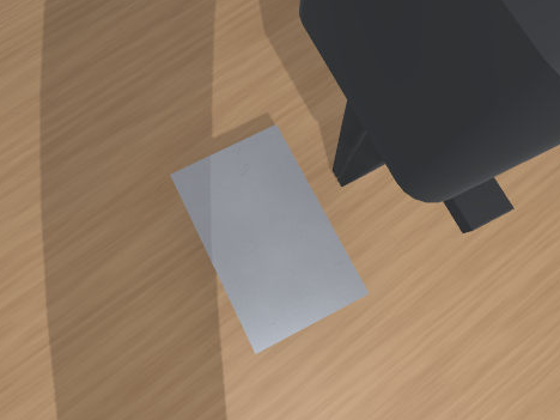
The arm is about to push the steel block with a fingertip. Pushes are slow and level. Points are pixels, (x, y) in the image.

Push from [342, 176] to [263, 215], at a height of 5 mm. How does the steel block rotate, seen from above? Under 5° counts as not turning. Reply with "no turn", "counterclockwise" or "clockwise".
counterclockwise

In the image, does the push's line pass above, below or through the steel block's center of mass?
Above it

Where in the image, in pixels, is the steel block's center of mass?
[266, 237]

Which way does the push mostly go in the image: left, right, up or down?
left
